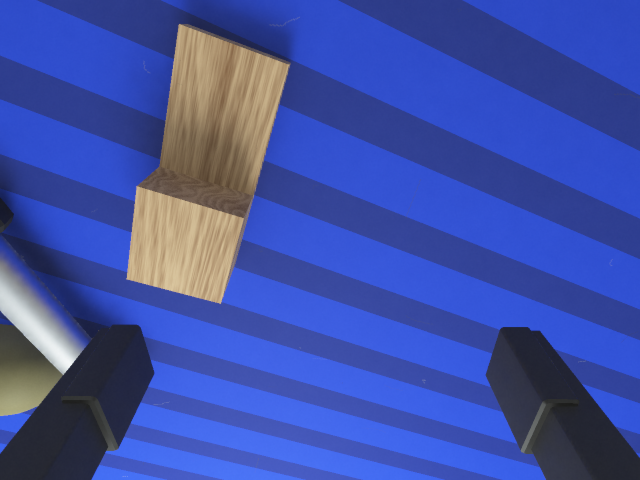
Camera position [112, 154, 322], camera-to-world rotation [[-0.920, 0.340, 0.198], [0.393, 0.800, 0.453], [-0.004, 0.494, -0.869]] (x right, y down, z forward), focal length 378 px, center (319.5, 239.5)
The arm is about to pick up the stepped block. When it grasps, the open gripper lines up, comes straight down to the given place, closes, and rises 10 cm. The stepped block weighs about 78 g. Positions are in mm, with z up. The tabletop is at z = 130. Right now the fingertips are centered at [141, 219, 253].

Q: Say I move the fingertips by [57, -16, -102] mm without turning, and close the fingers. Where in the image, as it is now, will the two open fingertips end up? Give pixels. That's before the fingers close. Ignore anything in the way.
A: [116, 207] and [289, 208]

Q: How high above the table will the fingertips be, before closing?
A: 21 mm

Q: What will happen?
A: It's held firmly, and lifts cleanly.
